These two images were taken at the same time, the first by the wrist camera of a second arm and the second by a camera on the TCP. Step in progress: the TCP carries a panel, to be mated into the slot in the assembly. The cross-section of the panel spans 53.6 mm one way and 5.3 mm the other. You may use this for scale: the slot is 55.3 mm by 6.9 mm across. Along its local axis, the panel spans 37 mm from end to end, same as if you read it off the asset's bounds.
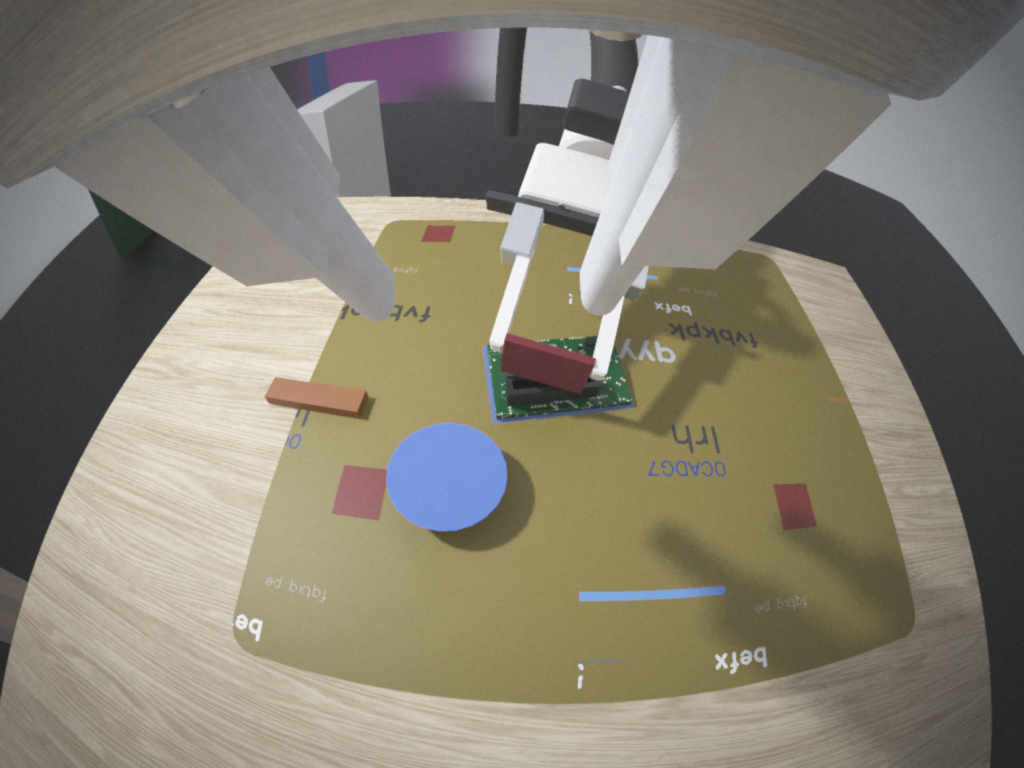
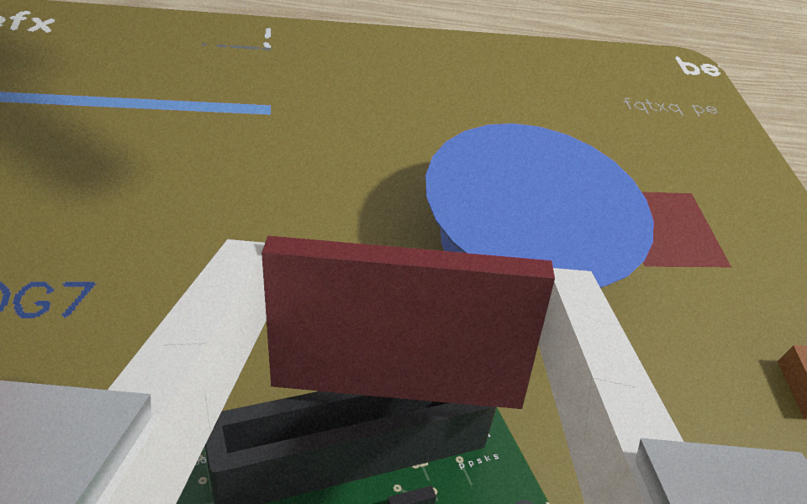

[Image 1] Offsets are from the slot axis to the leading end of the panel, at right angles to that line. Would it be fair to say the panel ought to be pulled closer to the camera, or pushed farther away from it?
pushed

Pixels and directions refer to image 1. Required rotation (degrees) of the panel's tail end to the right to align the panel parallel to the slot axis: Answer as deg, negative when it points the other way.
-2

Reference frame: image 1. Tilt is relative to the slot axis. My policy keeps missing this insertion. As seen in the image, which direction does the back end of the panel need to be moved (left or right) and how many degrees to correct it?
Left, 2 degrees

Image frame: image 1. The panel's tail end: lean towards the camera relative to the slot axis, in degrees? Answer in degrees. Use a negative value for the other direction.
2

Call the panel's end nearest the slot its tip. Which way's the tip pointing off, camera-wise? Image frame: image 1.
Away from the camera.

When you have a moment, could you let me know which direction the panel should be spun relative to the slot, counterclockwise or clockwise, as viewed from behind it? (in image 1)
Counterclockwise

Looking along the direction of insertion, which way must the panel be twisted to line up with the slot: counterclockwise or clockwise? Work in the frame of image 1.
counterclockwise
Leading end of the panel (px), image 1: (541, 379)
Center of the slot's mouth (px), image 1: (554, 381)
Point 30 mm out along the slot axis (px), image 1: (561, 355)
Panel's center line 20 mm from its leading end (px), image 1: (546, 363)
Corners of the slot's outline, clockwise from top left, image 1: (511, 380), (593, 372), (595, 381), (513, 389)
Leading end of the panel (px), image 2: (397, 389)
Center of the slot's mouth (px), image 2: (354, 410)
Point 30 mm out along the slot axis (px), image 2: (364, 311)
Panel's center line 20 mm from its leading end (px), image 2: (403, 321)
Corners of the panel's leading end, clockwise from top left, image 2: (275, 369), (520, 391), (522, 409), (270, 387)
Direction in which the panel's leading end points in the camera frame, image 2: [-0.06, 0.79, 0.61]
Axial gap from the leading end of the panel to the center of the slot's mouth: 4.3 mm
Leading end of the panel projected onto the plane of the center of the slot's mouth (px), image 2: (395, 401)
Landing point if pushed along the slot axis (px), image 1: (540, 382)

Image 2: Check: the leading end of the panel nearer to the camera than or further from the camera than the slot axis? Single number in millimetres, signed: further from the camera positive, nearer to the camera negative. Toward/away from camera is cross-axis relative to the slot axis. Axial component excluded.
3.7

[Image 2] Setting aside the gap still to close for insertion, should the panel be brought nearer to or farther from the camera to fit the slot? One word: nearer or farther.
nearer
